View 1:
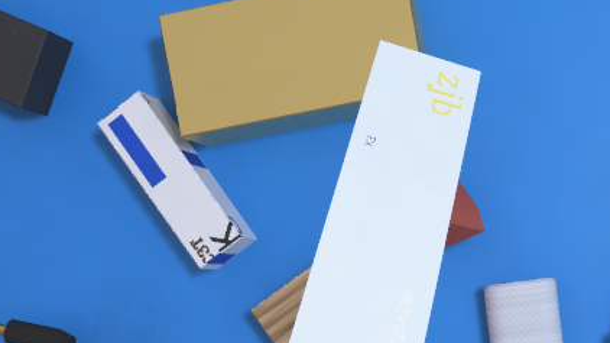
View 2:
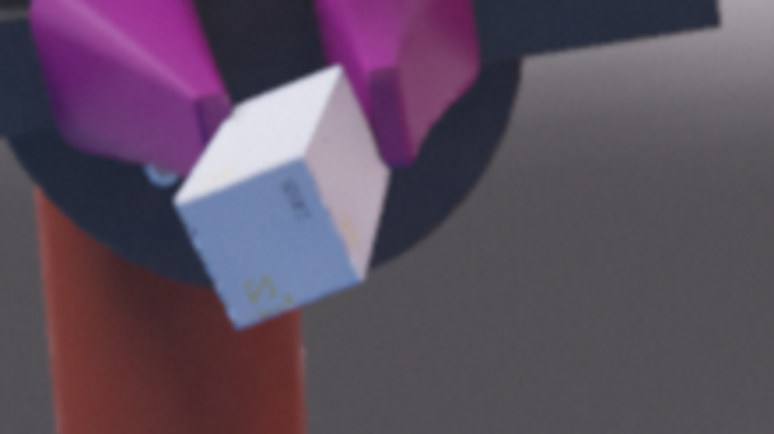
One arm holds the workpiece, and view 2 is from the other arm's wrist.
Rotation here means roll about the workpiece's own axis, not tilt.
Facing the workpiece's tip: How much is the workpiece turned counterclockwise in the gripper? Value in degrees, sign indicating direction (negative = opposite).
14
